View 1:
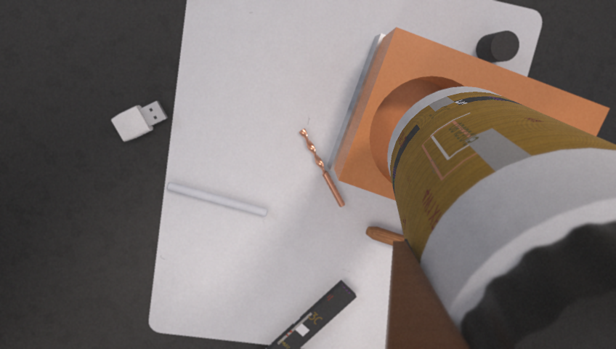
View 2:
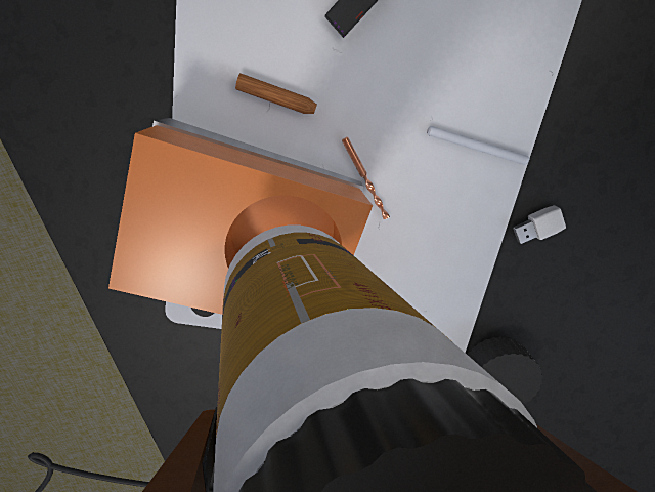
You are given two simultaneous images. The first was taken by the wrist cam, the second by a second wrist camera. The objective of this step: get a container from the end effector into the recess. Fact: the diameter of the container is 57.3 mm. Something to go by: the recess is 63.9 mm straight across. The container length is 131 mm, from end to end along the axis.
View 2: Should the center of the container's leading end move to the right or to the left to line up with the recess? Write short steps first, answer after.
Leading end at [291, 289], recess at [284, 252]
Gap along the axis ≈ 49.2 mm
Pushed straight in, it lands at [288, 247]
Its miss has a component of 4.7 px to the right
Scale that way ≈ 1.84 px/mm
Offset = 4.7 / 1.84 = 2.6 mm
So: left
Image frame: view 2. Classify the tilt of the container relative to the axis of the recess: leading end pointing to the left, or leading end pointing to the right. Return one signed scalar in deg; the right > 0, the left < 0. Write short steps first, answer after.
Leading end at [291, 289]
50 mm back along its center line: [313, 340]
If it were straight, that would be at [296, 361]
The difference has a component of 17.8 px to the right
At about 3.13 px/mm, that's 17.8 / 3.13 = 5.7 mm
Its back end leans asin(5.7 / 50) = 7° that way, so its leading end points to the left
So: -7
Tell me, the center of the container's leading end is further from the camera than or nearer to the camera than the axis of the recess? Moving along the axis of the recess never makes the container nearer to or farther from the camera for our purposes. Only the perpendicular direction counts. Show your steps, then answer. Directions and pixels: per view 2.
View 2: leading end at [291, 289], recess at [284, 252]
View 1: leading end at [455, 154], recess at [428, 136]
Let g be the gap along the axis, d the offset away from view 2's camera, and s the offset to the right in view 2
s ≈ 2.6 mm
In view 2 it looks 16.1 mm out along the axis: 0.38 g + 0.92 d - 0.01 s = 16.1
In view 1 it looks 13.1 mm out along the axis: 0.3 g - 0.29 d - 0.91 s = 13.1
Solving: g = 49.0 mm, d = -2.7 mm
So: nearer
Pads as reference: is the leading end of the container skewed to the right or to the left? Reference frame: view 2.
left
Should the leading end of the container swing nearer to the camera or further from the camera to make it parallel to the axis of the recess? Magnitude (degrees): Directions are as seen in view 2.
nearer, 8°
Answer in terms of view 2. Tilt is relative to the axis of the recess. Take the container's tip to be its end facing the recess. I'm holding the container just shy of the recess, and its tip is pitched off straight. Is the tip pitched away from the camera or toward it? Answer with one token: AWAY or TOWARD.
AWAY
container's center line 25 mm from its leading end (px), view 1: [471, 173]
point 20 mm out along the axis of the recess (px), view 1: [440, 140]
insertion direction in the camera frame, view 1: [0.00, -0.18, 0.98]
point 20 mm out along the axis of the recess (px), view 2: [284, 267]
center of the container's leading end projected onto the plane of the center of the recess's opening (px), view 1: [423, 142]
